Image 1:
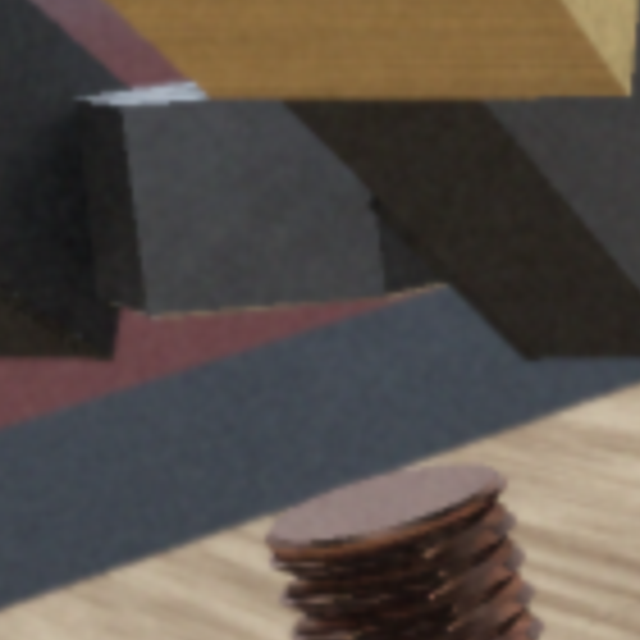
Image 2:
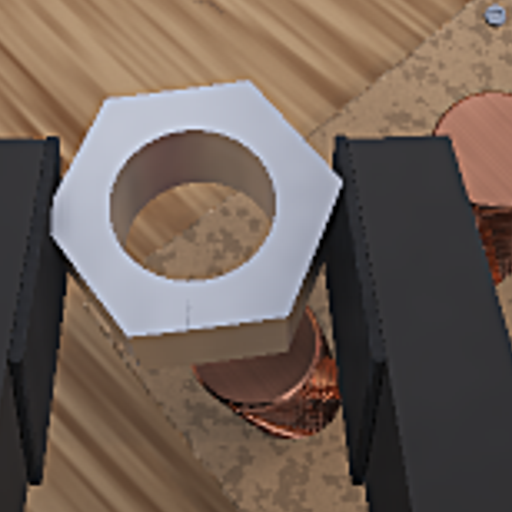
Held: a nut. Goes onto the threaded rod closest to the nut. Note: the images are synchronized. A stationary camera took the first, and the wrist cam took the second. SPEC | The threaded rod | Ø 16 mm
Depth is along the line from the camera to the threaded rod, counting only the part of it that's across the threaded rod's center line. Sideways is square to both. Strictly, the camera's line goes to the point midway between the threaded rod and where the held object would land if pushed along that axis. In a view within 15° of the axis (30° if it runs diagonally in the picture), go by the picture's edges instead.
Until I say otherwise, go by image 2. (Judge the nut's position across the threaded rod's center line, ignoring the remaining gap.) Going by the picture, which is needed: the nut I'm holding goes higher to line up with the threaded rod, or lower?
lower

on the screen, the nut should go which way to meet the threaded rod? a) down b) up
a

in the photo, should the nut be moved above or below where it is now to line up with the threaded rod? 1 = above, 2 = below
2

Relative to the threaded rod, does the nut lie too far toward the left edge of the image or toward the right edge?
It lies too far toward the left edge.

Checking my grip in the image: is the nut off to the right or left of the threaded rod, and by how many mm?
Left, 4 mm

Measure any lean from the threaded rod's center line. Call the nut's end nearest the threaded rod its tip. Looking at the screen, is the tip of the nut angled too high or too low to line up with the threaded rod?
Too low

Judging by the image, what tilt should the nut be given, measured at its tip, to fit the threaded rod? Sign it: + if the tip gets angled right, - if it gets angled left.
6°

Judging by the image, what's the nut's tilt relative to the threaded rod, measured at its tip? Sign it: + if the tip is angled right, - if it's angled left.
-6°

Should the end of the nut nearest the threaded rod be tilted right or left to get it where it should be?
right
